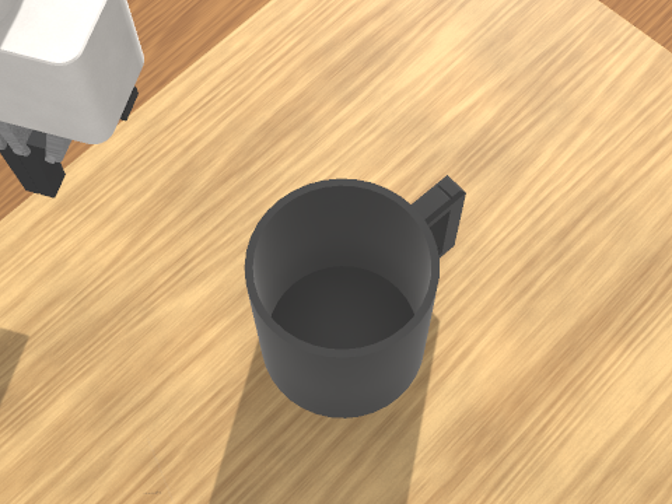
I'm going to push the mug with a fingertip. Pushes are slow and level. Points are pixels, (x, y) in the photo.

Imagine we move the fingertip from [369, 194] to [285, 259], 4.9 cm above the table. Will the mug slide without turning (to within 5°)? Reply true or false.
false

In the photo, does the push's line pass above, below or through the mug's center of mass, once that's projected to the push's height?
Above it

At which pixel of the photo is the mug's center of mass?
[352, 301]

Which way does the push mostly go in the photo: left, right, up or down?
left
